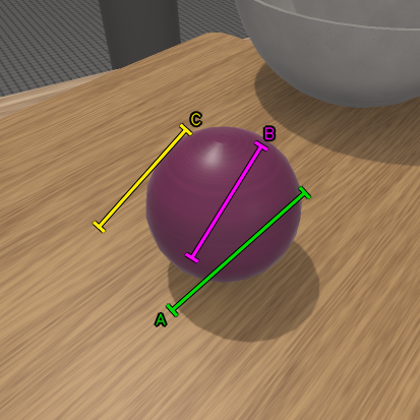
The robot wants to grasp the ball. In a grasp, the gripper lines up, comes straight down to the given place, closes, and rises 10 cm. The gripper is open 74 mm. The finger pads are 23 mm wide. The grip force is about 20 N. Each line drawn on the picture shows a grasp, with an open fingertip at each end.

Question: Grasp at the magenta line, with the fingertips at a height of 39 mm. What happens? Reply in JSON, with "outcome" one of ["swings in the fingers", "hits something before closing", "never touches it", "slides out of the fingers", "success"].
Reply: {"outcome": "success"}
